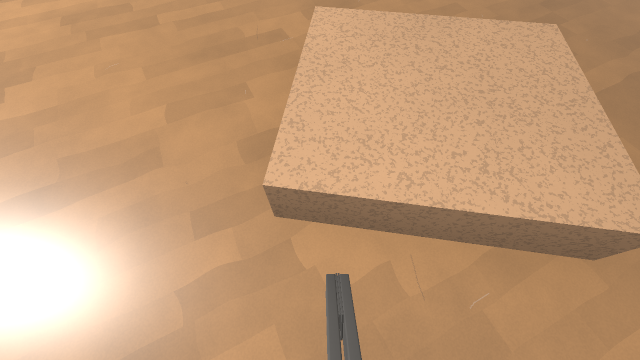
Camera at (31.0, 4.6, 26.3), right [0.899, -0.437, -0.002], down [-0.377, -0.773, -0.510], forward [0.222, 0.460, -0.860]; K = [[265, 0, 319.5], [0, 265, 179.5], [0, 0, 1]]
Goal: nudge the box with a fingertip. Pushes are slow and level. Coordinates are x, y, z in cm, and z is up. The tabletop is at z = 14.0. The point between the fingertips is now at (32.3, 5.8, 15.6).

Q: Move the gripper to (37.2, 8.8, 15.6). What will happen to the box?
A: It slides along with almost no turn.
